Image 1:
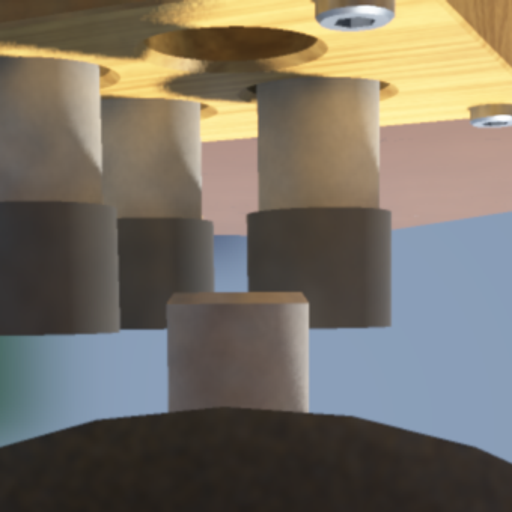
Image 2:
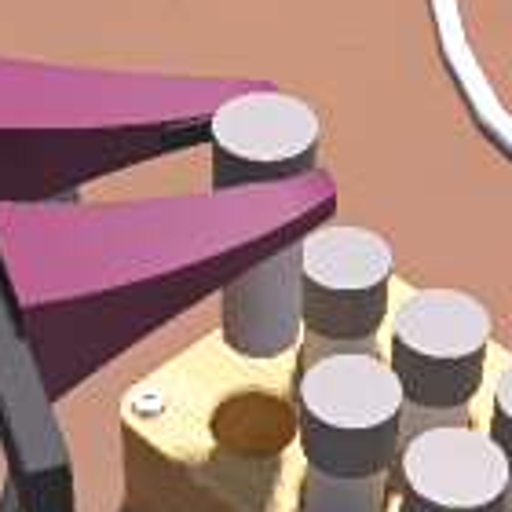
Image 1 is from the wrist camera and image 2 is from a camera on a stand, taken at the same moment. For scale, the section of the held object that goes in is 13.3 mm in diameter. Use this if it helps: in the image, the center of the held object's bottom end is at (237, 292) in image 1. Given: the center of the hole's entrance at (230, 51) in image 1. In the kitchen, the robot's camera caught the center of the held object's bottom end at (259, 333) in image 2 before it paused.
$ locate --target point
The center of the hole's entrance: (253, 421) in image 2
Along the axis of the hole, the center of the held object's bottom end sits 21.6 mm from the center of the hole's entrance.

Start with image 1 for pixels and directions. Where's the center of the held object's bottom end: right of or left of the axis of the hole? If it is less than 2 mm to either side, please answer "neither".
neither
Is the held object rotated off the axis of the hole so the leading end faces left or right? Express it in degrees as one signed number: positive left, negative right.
-0.4
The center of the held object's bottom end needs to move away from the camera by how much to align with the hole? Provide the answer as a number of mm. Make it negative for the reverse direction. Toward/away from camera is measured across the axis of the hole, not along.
-1.0
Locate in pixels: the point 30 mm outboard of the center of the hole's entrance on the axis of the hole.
(236, 384)
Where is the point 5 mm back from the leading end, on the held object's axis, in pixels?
(238, 346)
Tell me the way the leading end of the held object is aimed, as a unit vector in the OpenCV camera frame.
[-0.01, -0.99, -0.12]
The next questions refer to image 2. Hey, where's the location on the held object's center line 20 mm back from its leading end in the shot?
(262, 246)
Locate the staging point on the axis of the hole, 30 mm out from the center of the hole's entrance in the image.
(255, 299)
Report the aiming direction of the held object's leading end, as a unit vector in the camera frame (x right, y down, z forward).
[0.00, 0.72, 0.69]
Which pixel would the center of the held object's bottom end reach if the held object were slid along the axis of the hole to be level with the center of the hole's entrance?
(258, 418)
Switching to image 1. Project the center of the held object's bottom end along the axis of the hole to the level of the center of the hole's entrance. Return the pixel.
(233, 54)
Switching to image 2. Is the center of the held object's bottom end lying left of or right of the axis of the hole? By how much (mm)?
0.8 mm right
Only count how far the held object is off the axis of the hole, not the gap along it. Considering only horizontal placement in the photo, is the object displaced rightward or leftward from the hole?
It's displaced rightward.
